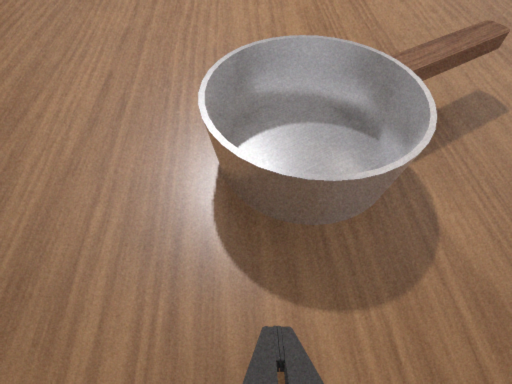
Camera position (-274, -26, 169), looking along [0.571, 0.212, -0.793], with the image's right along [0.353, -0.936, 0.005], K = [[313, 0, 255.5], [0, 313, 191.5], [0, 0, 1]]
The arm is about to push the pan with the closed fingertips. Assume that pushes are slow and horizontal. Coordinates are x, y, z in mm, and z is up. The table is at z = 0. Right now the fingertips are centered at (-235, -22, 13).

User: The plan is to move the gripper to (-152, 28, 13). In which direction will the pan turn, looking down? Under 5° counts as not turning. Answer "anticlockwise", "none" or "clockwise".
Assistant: clockwise
